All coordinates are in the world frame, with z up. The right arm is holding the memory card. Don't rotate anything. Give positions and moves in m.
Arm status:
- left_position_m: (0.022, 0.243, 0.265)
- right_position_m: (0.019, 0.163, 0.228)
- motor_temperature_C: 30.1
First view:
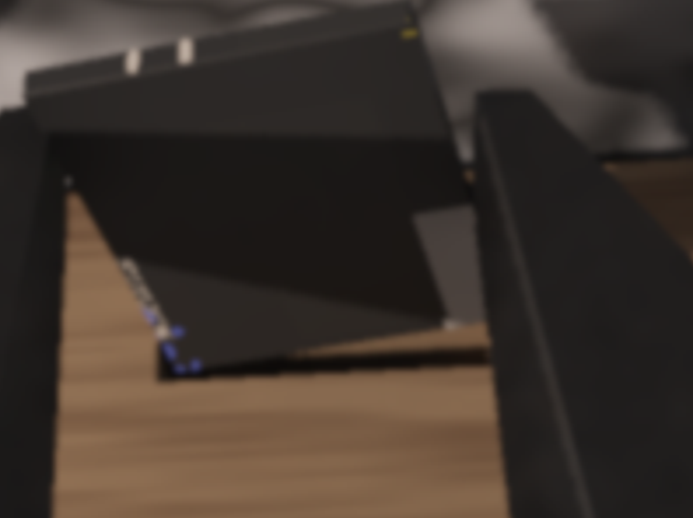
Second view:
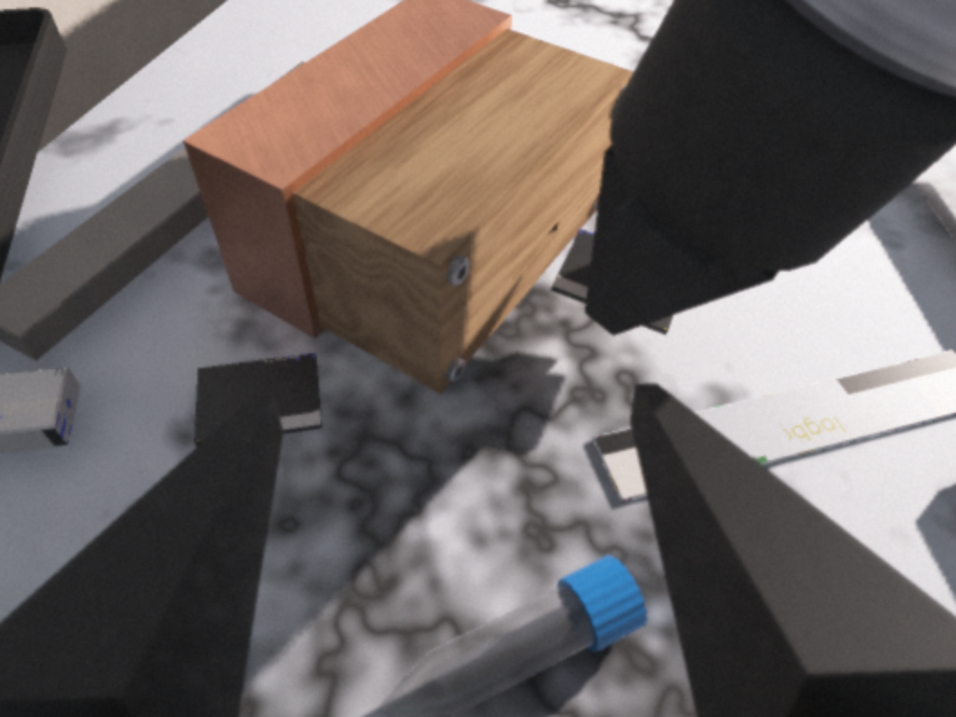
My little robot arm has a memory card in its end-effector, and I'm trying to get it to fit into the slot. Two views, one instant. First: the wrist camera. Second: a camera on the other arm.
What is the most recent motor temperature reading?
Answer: 30.1 C
